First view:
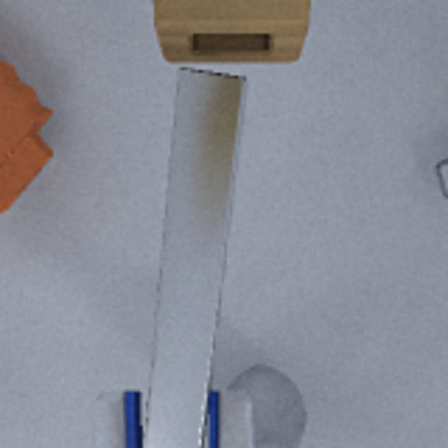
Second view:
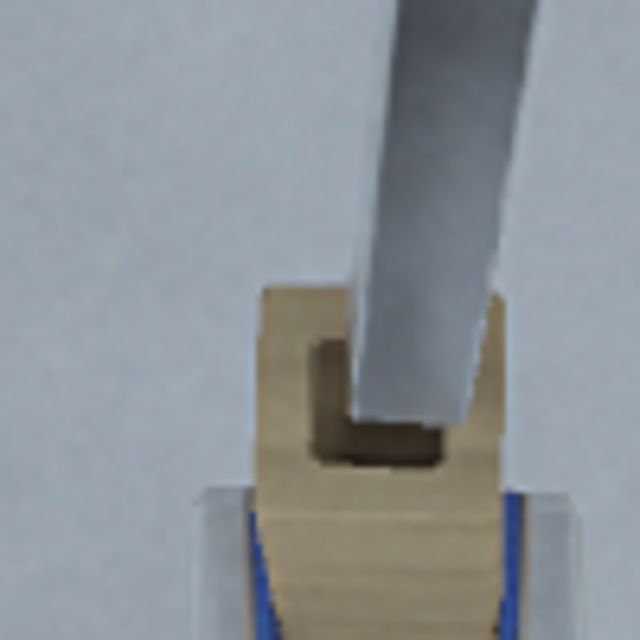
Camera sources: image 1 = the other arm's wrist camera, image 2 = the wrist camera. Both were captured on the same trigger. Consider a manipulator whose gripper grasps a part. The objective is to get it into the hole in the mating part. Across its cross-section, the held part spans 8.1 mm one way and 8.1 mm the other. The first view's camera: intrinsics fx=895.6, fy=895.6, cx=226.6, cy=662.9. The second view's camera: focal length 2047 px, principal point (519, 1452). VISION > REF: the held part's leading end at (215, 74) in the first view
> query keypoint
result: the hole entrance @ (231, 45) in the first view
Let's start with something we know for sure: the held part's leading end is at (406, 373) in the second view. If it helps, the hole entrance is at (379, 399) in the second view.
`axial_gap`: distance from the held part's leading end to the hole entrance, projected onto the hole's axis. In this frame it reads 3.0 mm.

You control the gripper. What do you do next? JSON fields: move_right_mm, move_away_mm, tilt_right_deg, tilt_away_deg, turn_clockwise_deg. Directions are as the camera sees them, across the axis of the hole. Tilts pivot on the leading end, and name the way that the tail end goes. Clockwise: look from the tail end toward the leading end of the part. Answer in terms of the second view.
{"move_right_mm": -1.9, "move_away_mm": 0.2, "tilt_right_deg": -9, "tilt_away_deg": -7, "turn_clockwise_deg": 3}

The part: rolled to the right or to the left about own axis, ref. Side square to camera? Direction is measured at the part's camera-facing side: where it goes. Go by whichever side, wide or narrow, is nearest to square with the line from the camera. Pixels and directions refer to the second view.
Right

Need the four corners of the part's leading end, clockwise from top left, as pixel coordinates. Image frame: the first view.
(177, 66), (247, 77), (249, 82), (184, 72)

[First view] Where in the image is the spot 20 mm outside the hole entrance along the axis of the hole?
(231, 233)

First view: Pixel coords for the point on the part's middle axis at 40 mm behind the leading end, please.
(178, 409)

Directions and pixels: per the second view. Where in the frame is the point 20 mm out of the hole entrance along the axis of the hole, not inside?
(362, 194)

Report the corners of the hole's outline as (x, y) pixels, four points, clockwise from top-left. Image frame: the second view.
(314, 334), (447, 338), (445, 464), (310, 461)

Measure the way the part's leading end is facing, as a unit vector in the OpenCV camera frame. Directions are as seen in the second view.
[-0.15, 0.23, 0.96]

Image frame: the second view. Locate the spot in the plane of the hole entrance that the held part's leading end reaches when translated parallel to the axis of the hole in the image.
(407, 400)

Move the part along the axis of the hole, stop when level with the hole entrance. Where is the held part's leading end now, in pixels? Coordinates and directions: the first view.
(214, 45)
